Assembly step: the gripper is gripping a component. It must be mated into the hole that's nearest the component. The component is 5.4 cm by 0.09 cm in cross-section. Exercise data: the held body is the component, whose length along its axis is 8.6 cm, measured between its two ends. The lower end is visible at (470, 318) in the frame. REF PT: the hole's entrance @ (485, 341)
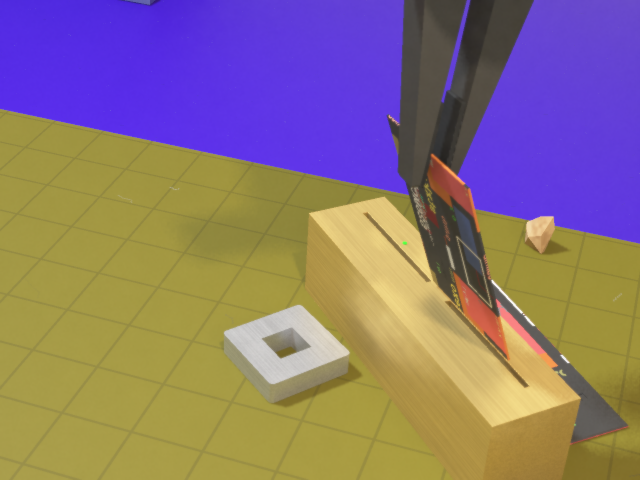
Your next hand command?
Swing the component's upper end 16 deg to the right and 13 deg further from the camera, pivoting on its lower end. Shift the component 7.2 mm to the right and 9.5 mm nearer to the camera. Then guide it straight in.
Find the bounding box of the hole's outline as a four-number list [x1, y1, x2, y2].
[445, 300, 529, 387]
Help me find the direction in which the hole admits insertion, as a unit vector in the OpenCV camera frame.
[-0.05, 0.83, 0.56]
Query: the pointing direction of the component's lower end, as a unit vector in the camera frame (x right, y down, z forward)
[0.26, 0.71, 0.66]
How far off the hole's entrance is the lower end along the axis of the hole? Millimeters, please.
2.3 mm
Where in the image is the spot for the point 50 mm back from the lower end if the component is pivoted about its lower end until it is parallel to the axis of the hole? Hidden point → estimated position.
(487, 209)
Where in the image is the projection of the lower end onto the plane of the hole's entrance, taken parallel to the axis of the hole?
(469, 323)
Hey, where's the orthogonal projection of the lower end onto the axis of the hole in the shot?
(486, 337)
